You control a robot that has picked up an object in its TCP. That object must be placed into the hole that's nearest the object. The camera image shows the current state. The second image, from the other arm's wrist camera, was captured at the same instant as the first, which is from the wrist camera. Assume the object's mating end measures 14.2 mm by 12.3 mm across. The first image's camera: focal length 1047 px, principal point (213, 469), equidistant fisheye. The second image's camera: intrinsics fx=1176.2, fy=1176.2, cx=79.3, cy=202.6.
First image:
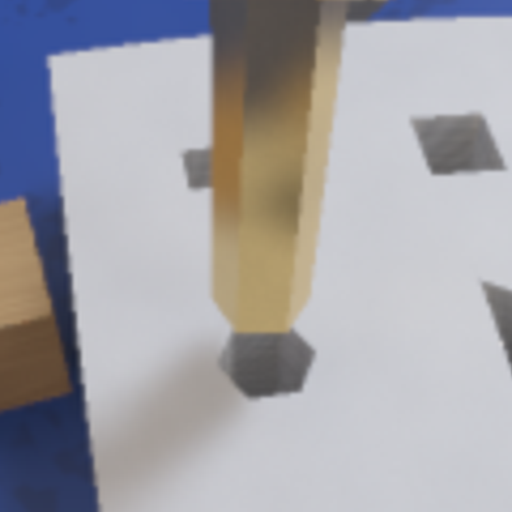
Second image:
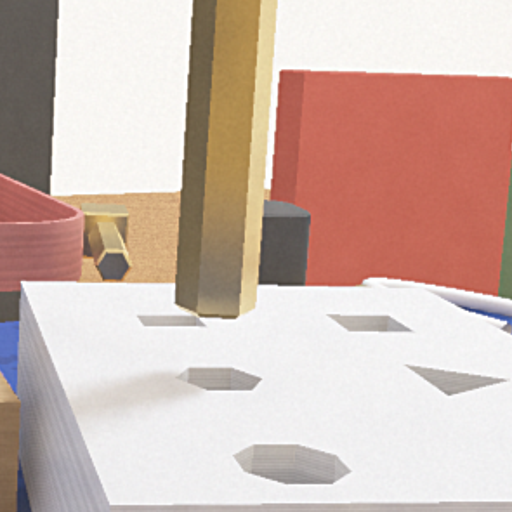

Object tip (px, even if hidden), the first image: (260, 301)
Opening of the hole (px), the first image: (266, 357)
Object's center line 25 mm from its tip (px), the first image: (267, 187)
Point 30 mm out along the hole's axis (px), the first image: (276, 234)
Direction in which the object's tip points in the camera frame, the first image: [0.00, 0.44, 0.90]
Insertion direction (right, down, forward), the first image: [0.00, 0.44, 0.90]
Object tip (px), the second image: (214, 311)
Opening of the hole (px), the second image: (219, 378)
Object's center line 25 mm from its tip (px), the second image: (223, 168)
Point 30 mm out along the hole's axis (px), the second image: (231, 207)
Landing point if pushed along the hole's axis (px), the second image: (210, 373)
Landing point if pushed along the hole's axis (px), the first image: (257, 343)
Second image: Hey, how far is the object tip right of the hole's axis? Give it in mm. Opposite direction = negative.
-1.6
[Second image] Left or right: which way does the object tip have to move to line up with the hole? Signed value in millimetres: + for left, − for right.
-1.6
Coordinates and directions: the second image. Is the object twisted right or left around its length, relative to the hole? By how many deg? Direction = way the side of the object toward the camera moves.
9° left
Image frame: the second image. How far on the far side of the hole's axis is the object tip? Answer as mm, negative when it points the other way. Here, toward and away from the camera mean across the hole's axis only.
2.5
